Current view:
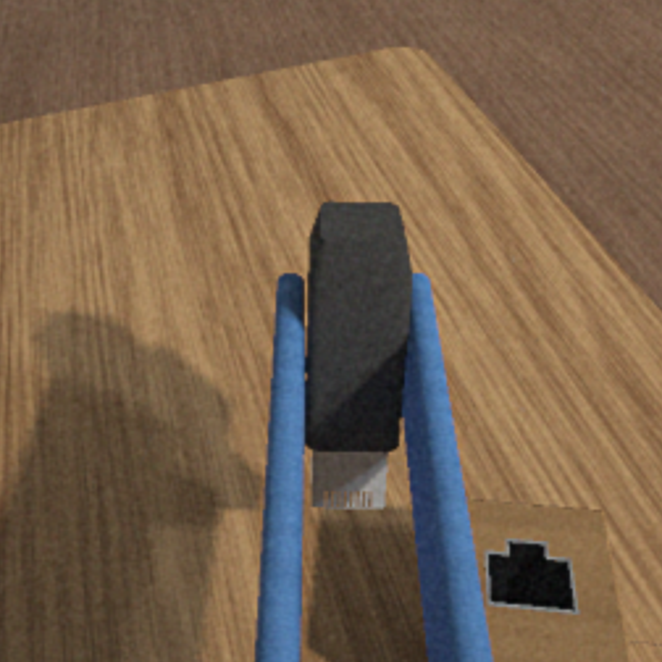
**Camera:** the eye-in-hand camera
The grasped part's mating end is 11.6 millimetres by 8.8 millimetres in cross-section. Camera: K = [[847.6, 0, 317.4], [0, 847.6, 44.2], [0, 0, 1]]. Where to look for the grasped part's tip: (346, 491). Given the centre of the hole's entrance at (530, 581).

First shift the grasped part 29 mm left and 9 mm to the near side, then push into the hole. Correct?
No. That move goes the wrong way. Tilt the grasped part's rear end 2.4° left and 6.9° to the near side, pivoting on its tip. Twist it 6.8° clockwise, as seen from its rear end. Move the grasped part 29 mm right and 9 mm to the near side. Then guide it straight in.

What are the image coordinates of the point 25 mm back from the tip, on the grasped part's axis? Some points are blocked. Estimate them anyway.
(353, 372)

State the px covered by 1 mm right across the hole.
6.9

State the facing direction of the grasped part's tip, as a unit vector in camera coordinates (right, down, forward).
[-0.02, 0.92, 0.39]

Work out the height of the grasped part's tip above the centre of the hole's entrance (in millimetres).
2 mm

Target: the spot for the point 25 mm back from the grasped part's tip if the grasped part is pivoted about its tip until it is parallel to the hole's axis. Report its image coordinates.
(343, 387)

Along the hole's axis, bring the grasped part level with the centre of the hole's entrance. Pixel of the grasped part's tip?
(347, 498)
